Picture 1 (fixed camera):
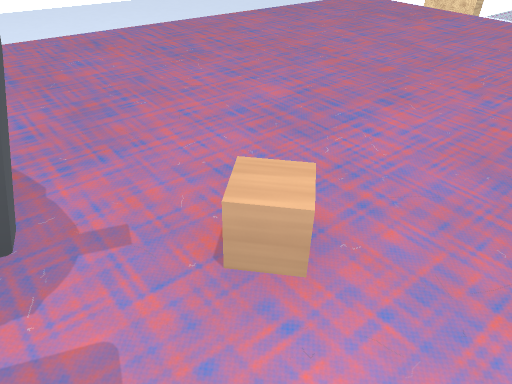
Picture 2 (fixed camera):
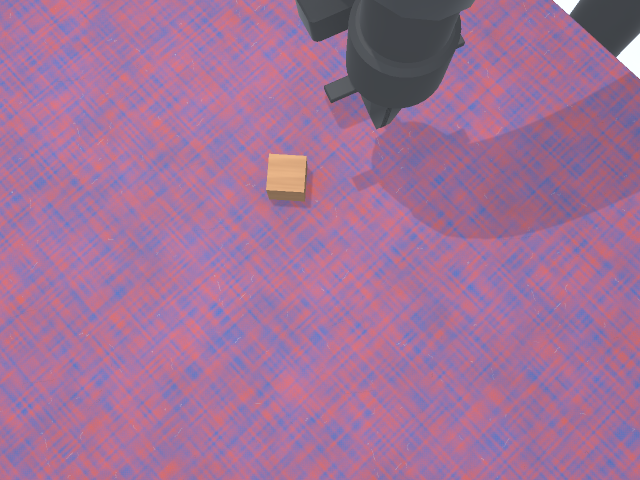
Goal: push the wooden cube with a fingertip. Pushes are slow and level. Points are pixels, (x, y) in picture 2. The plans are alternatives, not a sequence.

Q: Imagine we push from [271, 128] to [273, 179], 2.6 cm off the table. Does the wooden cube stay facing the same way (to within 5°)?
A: No.

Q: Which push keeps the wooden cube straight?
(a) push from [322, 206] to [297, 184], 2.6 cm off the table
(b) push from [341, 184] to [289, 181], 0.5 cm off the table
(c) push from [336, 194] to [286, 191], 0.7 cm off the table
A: (b)

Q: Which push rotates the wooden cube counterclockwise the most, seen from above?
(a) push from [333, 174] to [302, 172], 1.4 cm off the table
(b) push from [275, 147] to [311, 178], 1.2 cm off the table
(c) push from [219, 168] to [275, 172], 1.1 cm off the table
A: (a)
